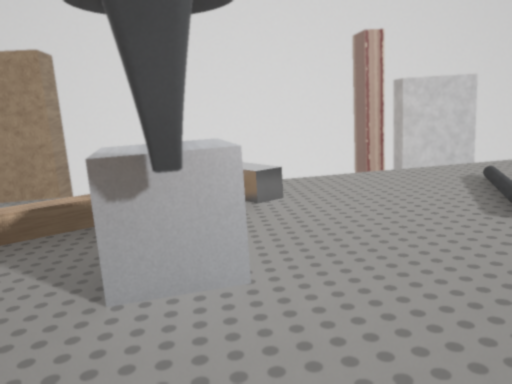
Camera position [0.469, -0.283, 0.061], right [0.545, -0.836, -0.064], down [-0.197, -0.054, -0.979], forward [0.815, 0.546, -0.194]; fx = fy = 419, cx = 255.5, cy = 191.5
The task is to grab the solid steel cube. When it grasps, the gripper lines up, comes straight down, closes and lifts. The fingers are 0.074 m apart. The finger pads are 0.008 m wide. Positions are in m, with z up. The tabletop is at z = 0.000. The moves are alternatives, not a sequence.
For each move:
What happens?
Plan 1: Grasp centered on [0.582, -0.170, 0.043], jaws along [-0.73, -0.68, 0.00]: It's held firmly, and lifts cleanly.
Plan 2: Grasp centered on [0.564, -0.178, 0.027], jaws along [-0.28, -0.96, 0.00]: A finger hits the solid steel cube on the way in.
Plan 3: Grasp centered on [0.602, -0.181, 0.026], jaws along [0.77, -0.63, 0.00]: A finger hits the solid steel cube on the way in.
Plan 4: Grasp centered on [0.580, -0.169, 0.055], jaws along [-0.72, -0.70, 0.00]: The fingers miss it, and close on air.
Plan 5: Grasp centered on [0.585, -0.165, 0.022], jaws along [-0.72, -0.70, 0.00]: It's held firmly, and lifts cleanly.
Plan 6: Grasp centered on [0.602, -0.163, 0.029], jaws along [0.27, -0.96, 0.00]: It slips out as the fingers close.
